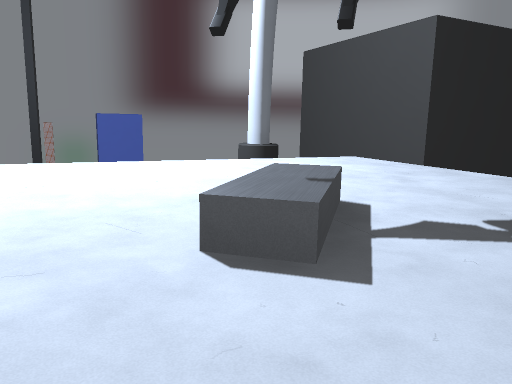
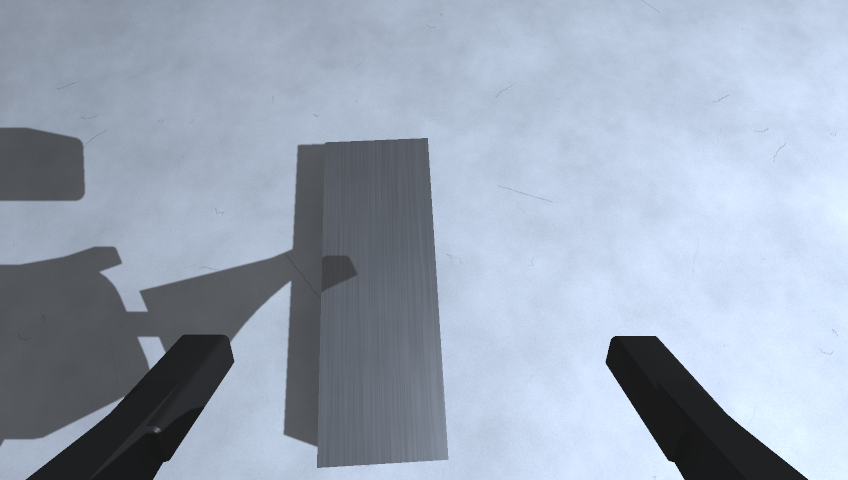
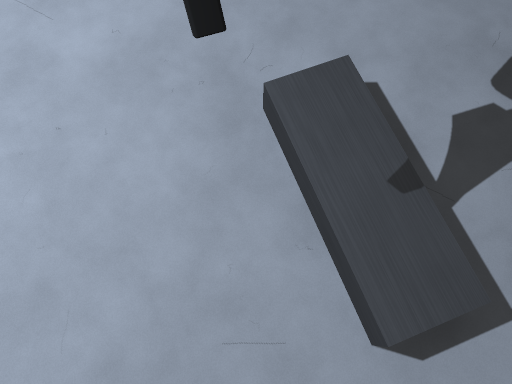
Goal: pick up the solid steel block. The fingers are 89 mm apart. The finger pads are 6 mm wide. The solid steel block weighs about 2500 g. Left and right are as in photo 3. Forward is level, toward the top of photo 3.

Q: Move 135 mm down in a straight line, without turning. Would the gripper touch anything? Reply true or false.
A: true
